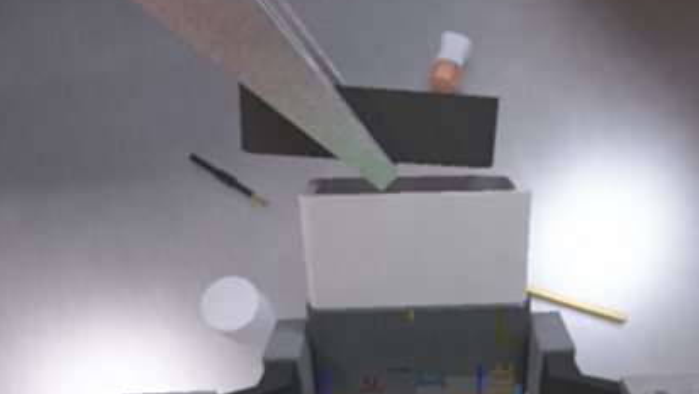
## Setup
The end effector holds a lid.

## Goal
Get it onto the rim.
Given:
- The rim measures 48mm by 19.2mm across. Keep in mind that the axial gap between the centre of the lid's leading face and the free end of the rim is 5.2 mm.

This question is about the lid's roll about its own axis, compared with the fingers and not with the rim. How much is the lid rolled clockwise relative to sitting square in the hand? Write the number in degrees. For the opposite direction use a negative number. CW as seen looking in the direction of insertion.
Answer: 0
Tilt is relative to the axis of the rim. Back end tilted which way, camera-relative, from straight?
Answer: Away from the camera.
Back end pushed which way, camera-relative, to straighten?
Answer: Toward the camera.
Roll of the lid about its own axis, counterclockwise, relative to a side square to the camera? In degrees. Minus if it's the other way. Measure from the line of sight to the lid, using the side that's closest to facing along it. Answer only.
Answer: -4
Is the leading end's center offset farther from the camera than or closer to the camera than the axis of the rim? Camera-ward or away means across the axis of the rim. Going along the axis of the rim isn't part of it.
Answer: Farther
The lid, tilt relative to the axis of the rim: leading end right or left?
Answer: Left
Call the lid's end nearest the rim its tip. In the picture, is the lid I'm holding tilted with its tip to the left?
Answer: Yes
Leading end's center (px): (371, 156)
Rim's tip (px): (416, 184)
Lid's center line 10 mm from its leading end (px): (373, 109)
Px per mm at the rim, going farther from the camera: 0.9
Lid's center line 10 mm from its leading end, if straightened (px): (369, 109)
